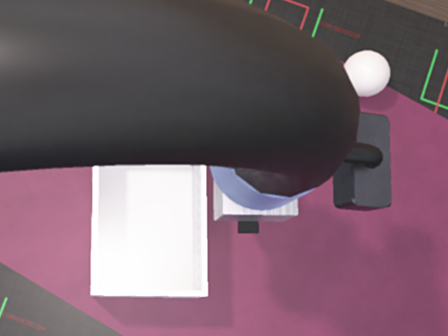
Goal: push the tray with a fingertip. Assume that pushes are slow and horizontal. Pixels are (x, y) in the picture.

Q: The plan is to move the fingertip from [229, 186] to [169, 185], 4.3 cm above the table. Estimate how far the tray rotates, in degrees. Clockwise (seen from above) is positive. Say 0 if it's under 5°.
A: -11
